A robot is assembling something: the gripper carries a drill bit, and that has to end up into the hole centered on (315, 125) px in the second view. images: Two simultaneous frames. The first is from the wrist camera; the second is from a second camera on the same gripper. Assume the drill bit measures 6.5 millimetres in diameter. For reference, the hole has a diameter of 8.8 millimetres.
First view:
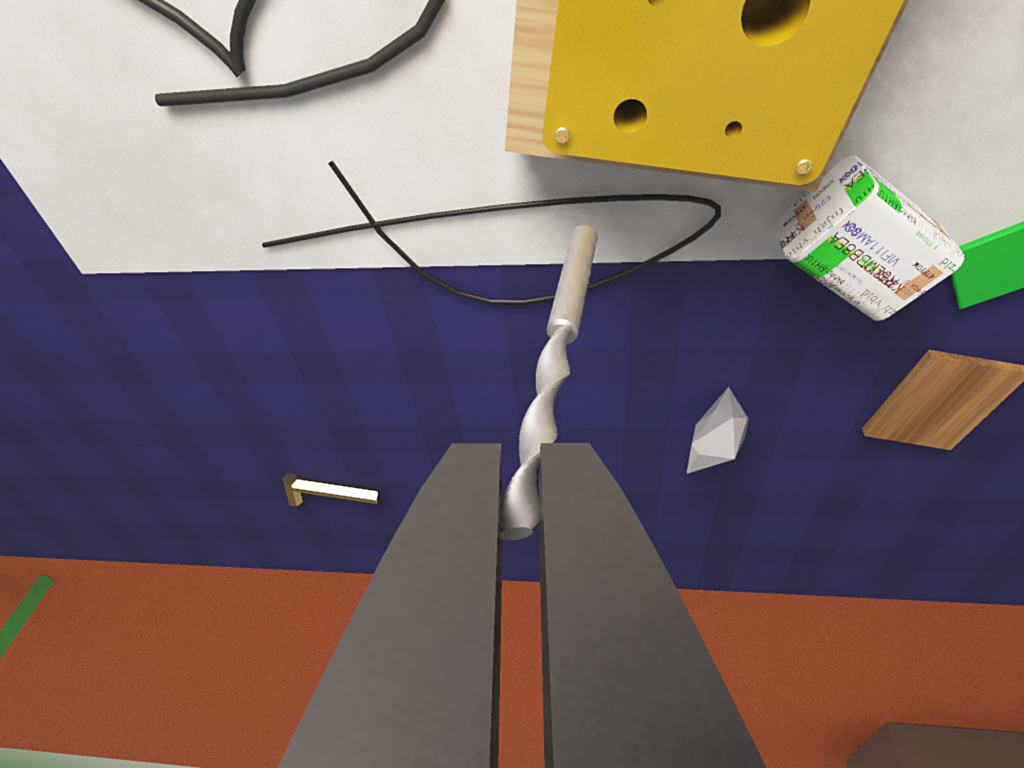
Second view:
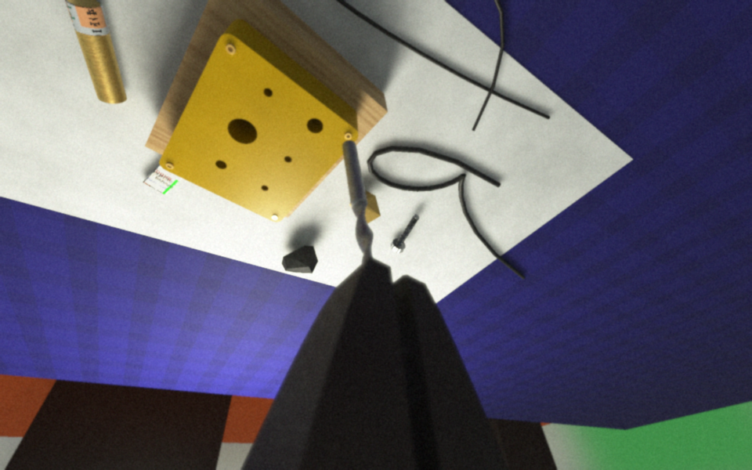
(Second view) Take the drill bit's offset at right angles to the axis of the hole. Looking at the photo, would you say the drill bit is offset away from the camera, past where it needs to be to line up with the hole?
No

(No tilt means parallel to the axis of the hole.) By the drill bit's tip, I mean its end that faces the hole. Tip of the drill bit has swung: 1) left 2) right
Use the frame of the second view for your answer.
1

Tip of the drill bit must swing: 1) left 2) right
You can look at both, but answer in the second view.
2

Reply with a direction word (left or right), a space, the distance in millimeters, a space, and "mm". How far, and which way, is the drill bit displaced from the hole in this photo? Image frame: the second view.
right 17.0 mm

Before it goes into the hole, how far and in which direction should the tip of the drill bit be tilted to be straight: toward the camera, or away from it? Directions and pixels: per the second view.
3° away from the camera
